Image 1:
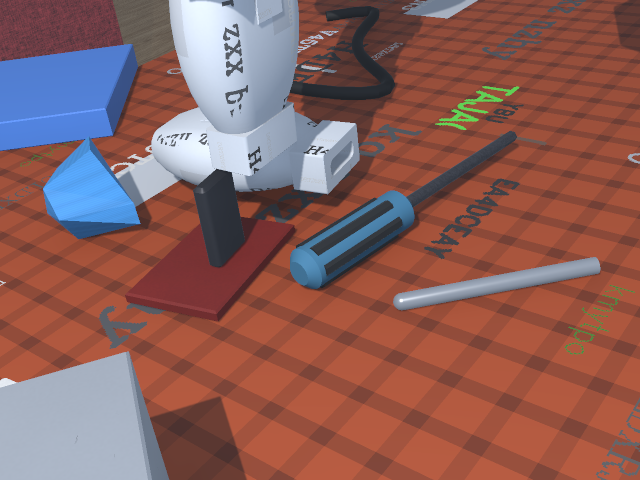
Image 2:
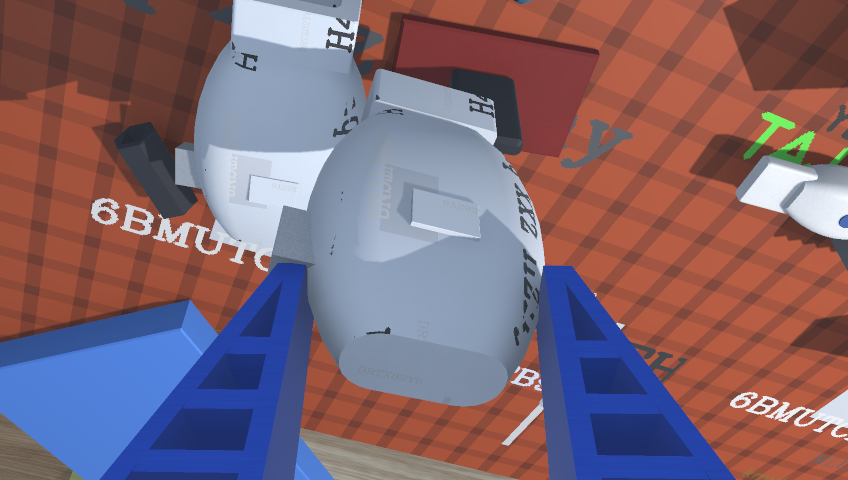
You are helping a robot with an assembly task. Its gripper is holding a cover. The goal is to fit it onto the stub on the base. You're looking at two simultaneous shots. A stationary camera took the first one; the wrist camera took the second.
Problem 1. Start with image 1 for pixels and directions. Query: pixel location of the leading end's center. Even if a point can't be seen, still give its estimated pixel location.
x=255, y=153
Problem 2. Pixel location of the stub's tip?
x=211, y=176
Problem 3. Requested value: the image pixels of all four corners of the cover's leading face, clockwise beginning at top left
x=210, y=168, x=260, y=132, x=298, y=140, x=250, y=177
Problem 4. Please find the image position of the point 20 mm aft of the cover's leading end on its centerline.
x=248, y=97
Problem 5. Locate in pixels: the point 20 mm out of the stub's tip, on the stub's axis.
x=199, y=118
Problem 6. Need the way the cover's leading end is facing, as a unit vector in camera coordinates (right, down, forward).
[0.08, 0.84, 0.54]
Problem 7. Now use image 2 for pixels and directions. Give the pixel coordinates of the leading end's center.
x=426, y=111
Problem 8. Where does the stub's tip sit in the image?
x=487, y=145
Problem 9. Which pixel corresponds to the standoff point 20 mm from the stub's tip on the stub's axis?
x=492, y=199
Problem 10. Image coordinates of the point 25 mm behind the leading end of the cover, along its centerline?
x=425, y=176
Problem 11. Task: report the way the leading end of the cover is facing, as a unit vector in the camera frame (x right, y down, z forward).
[0.01, -0.67, 0.74]
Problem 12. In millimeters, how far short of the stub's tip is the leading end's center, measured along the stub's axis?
0.5 mm
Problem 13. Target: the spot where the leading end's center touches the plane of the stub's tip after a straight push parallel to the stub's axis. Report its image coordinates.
x=426, y=110
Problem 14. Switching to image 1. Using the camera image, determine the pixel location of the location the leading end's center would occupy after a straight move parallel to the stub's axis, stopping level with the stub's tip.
x=256, y=155
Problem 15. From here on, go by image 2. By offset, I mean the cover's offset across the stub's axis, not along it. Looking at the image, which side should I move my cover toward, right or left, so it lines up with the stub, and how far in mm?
Right, 14.3 mm
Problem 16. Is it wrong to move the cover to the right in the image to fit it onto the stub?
No
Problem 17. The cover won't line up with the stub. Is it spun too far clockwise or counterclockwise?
It's spun 6° too far clockwise.
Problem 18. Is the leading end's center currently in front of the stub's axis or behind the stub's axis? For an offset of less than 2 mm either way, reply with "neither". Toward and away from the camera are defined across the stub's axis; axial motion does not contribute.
in front
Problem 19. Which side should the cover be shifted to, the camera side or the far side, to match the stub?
The far side, 11.1 mm.
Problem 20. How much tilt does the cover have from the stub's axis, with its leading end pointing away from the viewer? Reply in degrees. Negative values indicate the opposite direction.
2
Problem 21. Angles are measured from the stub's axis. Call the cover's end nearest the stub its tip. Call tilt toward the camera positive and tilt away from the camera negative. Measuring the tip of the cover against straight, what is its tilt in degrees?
-2°
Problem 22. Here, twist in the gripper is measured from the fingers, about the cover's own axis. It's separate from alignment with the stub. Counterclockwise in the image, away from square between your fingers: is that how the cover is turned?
No
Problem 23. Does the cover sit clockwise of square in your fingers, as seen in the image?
Yes
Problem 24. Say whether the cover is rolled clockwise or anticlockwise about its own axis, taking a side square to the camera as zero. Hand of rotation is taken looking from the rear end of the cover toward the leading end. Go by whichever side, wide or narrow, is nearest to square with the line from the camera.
clockwise
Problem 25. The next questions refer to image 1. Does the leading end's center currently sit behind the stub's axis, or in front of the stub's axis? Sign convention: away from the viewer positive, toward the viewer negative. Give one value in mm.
9.5
